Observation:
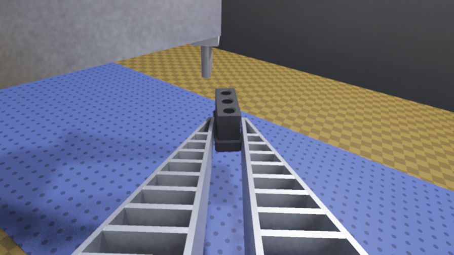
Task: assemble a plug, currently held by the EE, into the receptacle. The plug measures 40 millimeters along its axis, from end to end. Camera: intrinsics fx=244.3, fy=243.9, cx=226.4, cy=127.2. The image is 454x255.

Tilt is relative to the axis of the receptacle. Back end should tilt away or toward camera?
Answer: toward
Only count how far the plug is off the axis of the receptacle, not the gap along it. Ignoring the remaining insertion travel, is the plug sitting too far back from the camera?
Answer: No.
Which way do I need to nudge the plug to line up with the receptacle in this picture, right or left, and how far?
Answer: Right, 12 mm
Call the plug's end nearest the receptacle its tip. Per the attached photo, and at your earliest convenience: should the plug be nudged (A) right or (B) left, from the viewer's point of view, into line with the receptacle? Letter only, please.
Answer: A
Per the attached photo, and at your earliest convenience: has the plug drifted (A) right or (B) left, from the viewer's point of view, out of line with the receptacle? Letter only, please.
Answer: B
